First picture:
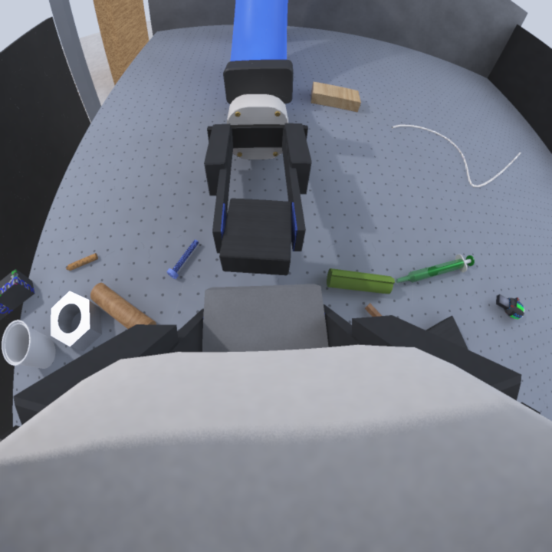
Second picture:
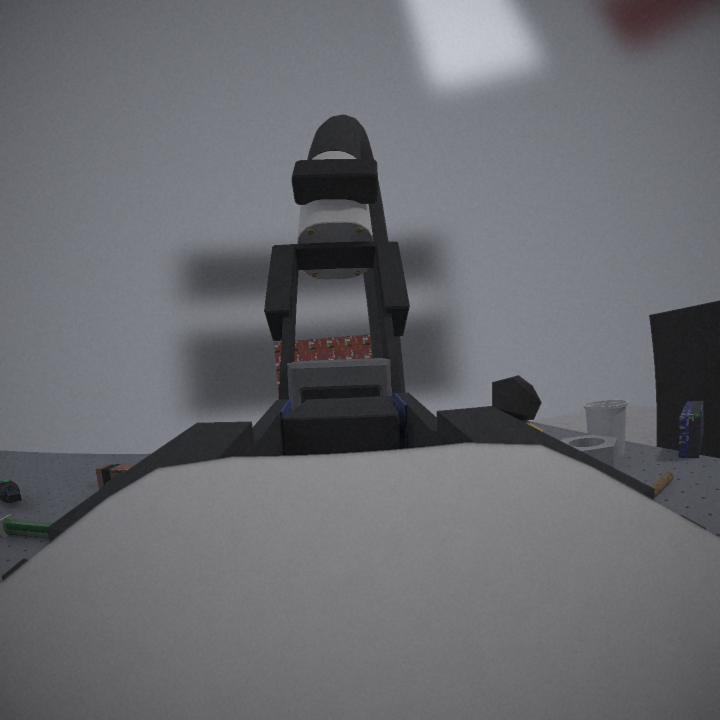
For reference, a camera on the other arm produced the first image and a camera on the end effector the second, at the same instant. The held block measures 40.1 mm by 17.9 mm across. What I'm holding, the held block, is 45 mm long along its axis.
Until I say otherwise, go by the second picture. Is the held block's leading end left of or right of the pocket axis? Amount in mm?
right, 4.1 mm
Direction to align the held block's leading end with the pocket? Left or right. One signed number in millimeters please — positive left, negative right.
4.1
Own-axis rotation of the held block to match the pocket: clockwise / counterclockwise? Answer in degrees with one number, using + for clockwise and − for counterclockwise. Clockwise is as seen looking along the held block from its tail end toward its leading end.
1
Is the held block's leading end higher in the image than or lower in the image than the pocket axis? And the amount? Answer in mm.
lower, 0.8 mm
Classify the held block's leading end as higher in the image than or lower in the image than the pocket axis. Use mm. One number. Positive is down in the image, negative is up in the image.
0.8
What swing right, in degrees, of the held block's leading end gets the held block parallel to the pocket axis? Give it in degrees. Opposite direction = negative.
-6
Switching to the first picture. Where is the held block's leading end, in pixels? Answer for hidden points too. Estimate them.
[254, 266]
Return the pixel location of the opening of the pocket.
[263, 302]
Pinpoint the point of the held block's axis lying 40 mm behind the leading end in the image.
[260, 213]
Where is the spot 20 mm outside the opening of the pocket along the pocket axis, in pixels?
[261, 270]
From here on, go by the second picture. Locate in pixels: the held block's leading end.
[350, 417]
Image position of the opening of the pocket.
[340, 407]
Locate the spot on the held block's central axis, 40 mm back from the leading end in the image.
[341, 438]
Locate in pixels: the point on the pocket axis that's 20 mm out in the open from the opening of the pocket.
[341, 414]
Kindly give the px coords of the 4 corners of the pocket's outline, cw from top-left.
[300, 390], [380, 387], [381, 423], [302, 426]
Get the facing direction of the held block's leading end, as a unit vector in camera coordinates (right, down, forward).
[0.03, -0.03, 1.00]
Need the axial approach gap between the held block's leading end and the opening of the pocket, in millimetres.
23.2 mm
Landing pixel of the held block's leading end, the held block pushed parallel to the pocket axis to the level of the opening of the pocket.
[348, 408]
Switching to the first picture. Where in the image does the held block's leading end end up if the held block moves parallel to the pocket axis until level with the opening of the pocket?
[255, 303]
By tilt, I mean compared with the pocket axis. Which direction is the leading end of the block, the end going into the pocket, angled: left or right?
left
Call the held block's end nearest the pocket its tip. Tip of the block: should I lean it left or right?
Right.
